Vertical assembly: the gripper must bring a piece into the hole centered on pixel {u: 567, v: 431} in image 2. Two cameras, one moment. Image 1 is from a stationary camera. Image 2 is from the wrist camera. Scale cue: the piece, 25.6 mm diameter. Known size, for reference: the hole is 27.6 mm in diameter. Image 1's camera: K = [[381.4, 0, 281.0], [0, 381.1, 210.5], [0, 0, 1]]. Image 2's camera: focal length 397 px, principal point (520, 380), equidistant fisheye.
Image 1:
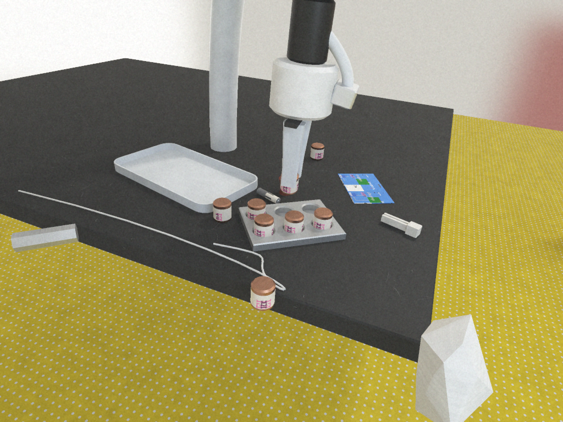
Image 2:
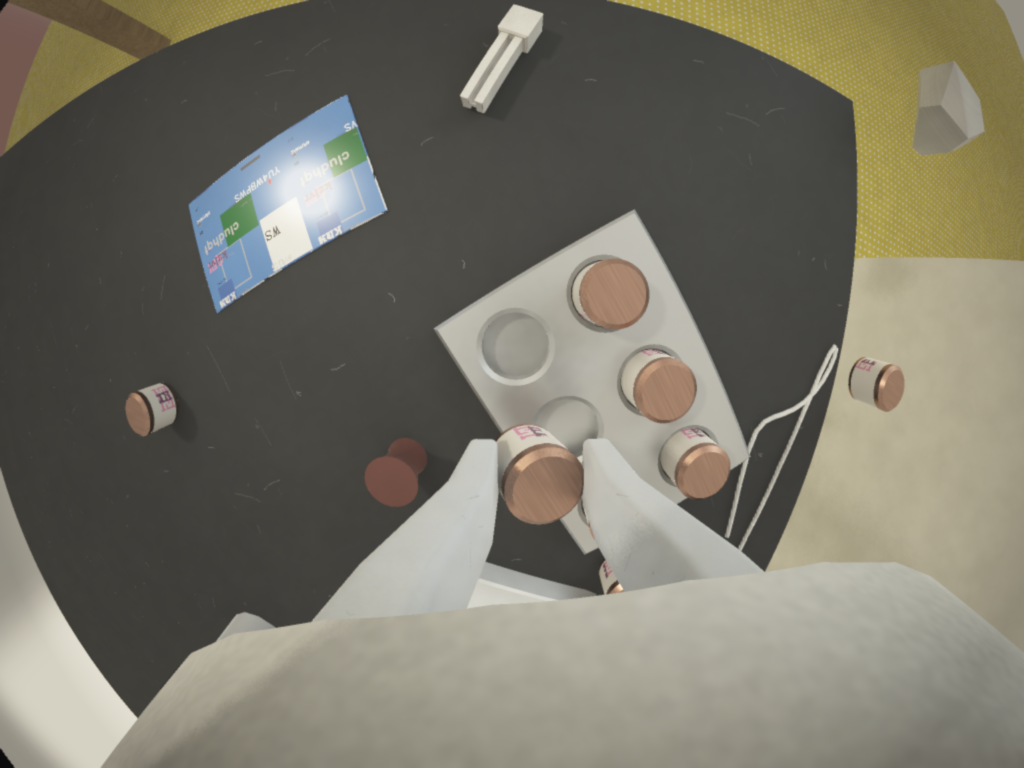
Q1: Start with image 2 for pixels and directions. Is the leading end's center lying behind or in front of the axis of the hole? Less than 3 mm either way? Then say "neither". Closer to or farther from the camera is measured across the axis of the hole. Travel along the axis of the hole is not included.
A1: in front
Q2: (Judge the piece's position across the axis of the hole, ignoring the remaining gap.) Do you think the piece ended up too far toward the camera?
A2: Yes
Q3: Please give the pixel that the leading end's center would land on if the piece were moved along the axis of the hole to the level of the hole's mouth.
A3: (521, 431)
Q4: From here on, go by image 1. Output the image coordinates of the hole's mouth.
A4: (284, 211)
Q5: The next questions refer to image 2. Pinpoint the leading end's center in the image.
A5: (522, 456)
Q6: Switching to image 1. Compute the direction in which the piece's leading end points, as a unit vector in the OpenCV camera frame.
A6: [-0.03, 0.69, 0.72]
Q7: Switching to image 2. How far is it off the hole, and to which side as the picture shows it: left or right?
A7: 19 mm to the left
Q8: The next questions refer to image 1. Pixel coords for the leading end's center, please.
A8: (289, 189)
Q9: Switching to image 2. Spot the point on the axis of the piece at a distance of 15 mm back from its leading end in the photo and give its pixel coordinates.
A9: (534, 472)
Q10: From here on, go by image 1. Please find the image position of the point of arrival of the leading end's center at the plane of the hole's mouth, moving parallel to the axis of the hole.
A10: (287, 204)
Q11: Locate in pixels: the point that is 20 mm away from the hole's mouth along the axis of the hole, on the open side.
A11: (285, 199)
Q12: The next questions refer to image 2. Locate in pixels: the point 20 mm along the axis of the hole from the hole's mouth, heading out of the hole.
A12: (573, 450)
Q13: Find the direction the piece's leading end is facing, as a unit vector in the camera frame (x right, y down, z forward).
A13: [-0.26, -0.18, 0.95]
